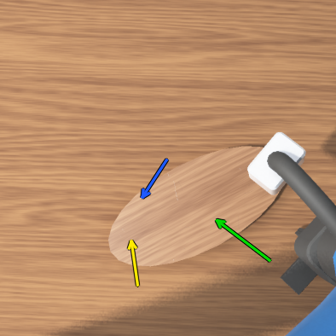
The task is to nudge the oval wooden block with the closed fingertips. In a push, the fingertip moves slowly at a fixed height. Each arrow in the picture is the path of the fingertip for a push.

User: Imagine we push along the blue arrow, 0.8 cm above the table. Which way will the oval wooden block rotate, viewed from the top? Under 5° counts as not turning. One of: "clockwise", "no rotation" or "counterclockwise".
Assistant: counterclockwise
